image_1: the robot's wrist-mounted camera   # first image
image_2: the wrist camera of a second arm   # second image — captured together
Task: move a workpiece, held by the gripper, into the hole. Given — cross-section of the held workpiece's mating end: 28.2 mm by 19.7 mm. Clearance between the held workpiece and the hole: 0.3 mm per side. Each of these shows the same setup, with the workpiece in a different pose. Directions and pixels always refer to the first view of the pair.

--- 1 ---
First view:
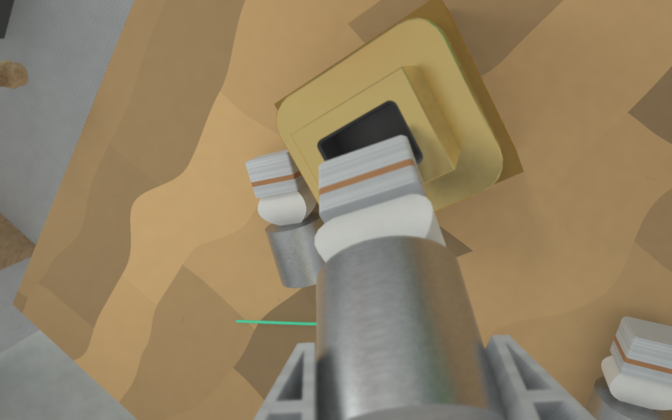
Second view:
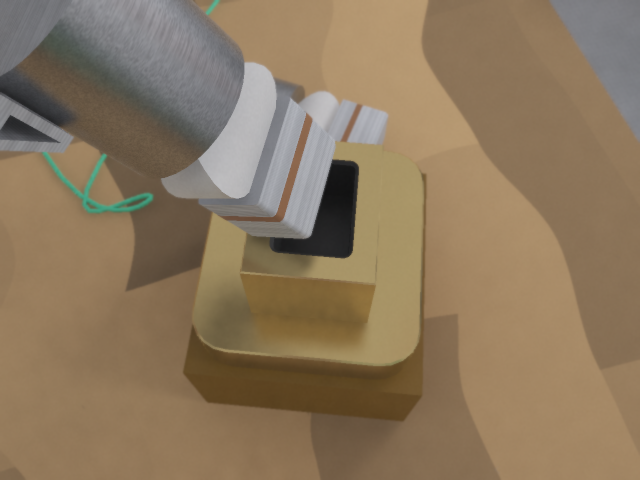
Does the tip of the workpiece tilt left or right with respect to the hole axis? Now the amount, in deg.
Left, 19°

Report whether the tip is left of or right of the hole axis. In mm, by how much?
Right, 2.8 mm

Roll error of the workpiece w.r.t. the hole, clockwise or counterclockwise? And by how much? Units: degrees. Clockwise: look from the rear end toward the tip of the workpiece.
Clockwise, 12°
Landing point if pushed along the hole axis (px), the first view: (376, 165)

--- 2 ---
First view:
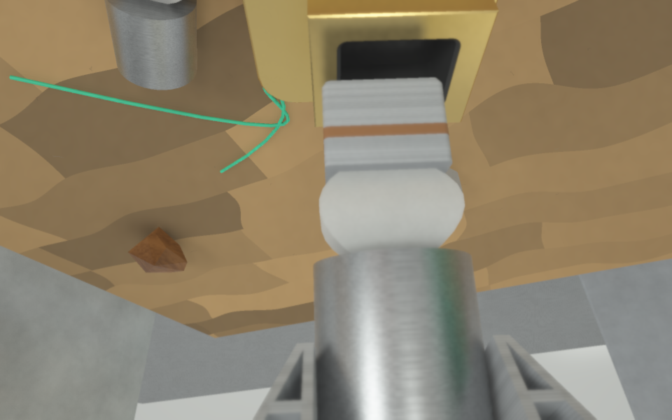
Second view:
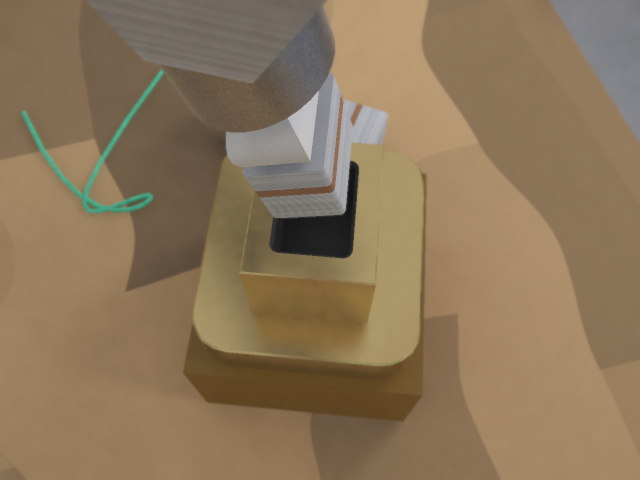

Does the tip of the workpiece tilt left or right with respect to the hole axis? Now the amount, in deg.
Right, 3°

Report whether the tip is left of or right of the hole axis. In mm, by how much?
Left, 5.3 mm

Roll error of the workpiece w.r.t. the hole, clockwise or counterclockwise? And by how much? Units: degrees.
0°
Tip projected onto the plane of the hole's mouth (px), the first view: (374, 80)

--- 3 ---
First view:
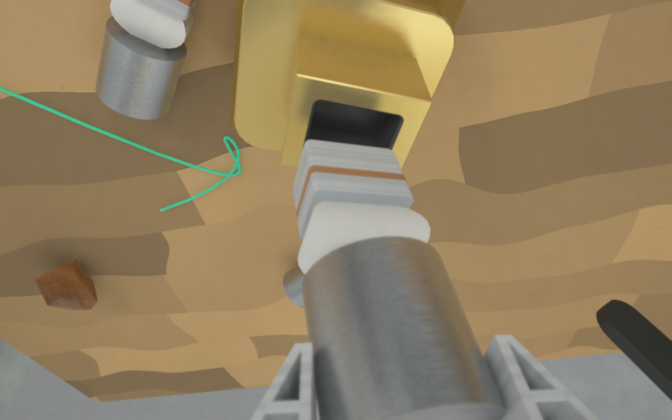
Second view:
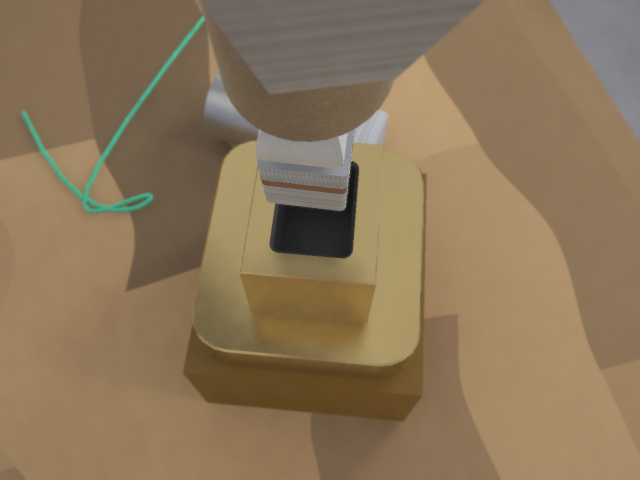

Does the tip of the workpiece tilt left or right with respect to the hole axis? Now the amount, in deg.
Left, 8°

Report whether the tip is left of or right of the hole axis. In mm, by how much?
Left, 4.2 mm

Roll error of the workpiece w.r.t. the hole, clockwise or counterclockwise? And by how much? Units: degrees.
Clockwise, 2°
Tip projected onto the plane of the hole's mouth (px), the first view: (339, 136)

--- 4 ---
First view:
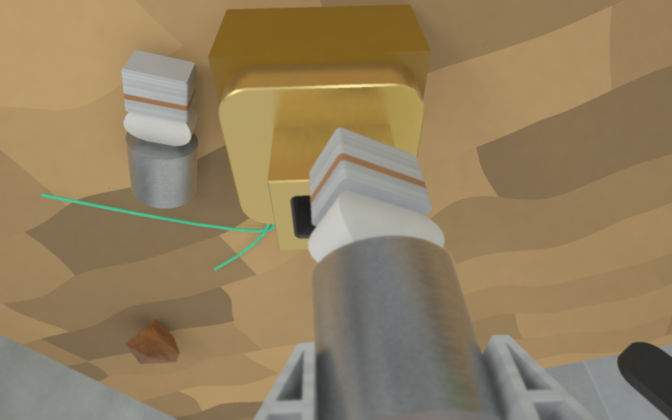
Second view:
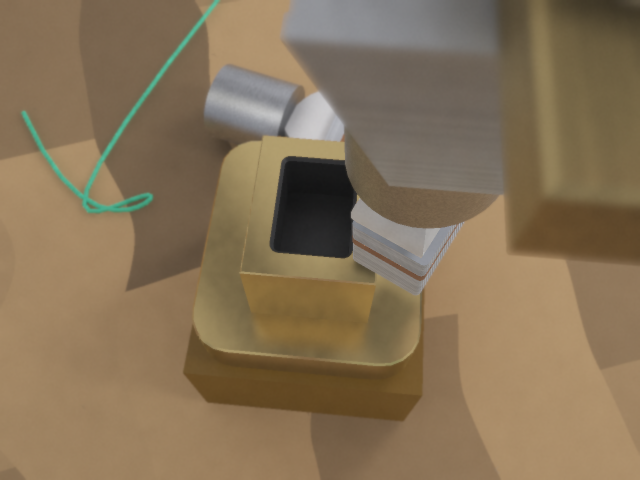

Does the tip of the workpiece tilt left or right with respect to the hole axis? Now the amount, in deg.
Left, 2°

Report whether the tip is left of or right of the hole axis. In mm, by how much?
Right, 10.4 mm

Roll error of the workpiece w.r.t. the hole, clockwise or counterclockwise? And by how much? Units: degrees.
Clockwise, 28°
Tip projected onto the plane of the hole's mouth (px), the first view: (361, 158)

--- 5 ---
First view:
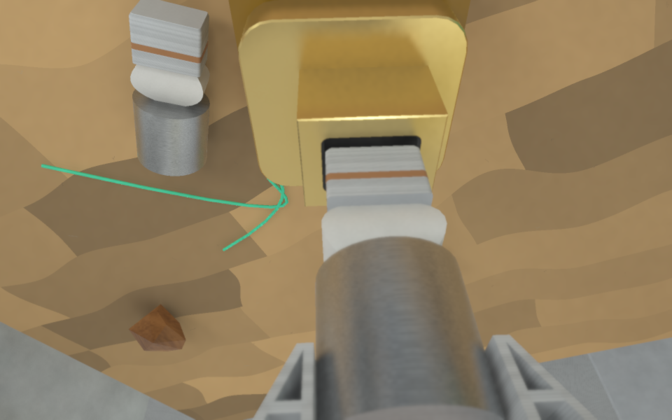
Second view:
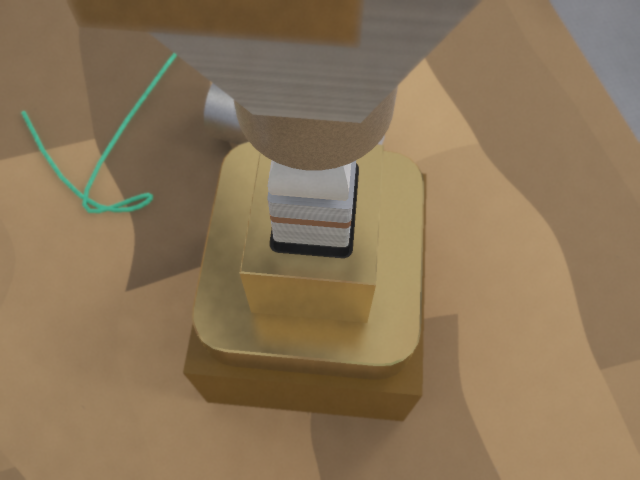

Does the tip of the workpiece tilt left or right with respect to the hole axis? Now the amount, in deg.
0°

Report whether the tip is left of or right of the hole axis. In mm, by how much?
0.0 mm

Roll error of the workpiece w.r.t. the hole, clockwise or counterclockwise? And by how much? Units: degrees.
0°
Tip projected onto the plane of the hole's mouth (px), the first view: (370, 165)
